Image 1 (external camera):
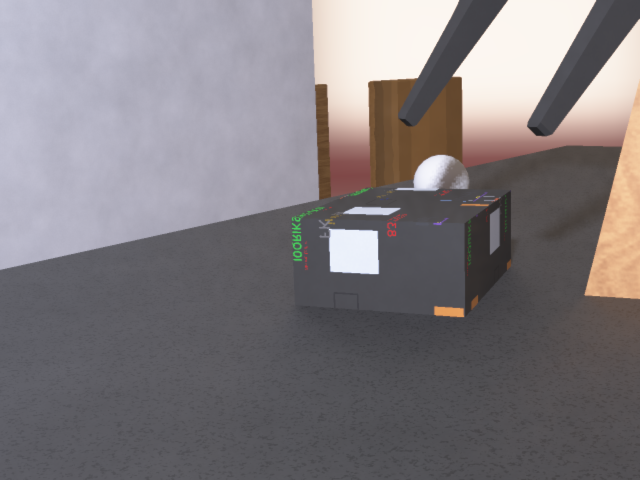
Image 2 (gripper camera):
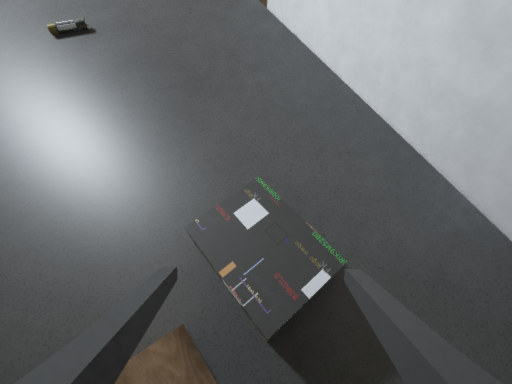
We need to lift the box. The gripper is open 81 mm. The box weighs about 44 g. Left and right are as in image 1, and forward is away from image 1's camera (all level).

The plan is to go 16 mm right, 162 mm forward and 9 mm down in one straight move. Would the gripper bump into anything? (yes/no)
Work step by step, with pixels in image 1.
Path of the gripper's tip: (464, 126) to (448, 123)
Height above the table: 61 mm to 52 mm
Nothing is in the way.
Answer: no
